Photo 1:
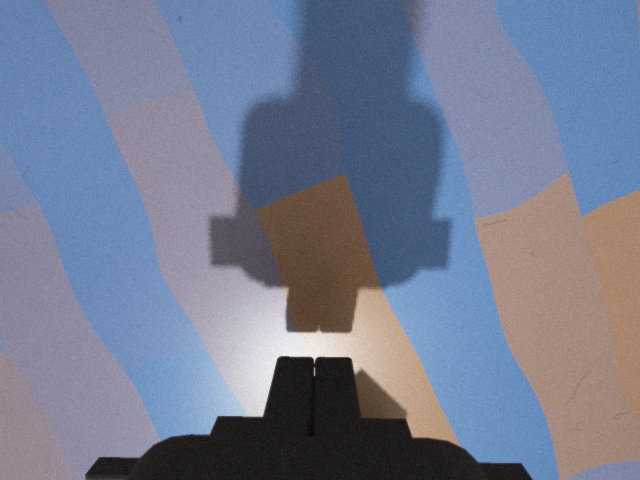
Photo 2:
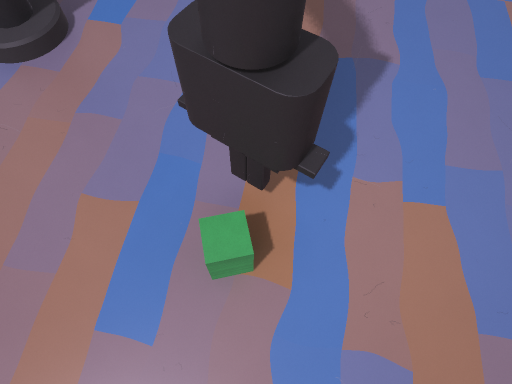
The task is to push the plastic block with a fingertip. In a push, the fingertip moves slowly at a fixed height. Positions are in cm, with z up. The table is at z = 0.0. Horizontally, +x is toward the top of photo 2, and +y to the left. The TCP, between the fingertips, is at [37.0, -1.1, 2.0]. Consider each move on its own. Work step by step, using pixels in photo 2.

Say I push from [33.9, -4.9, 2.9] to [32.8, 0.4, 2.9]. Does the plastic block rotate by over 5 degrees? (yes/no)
Center of mass: [227, 246]
Path: [305, 209] to [226, 224]
Looking along the push, its line passes 1.2 cm right of the center of mass.
Pushing on the right turns it counterclockwise.
Answer: yes

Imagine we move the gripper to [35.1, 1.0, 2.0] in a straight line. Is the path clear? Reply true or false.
Path of the gripper's tip: [250, 177] to [220, 198]
Height above the table: 2.0 cm to 2.0 cm
Nothing is in the way.
Answer: true

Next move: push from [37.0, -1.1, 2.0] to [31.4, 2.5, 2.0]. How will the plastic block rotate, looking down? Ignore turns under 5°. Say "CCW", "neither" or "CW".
Center of mass: [227, 246]
Path: [250, 177] to [195, 249]
Looking along the push, its line passes 1.7 cm right of the center of mass.
Pushing on the right turns it counterclockwise.
Answer: CCW

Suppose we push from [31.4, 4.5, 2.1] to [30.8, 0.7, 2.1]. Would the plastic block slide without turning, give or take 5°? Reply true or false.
Center of mass: [227, 246]
Path: [164, 248] to [222, 258]
Looking along the push, its line passes 0.8 cm right of the center of mass.
Pushing on the right turns it counterclockwise.
Answer: false

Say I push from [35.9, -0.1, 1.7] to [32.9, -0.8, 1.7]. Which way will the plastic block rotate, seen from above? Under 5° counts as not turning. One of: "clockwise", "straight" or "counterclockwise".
Center of mass: [227, 246]
Path: [236, 191] to [245, 229]
Looking along the push, its line passes 1.4 cm left of the center of mass.
Pushing on the left turns it clockwise.
Answer: clockwise
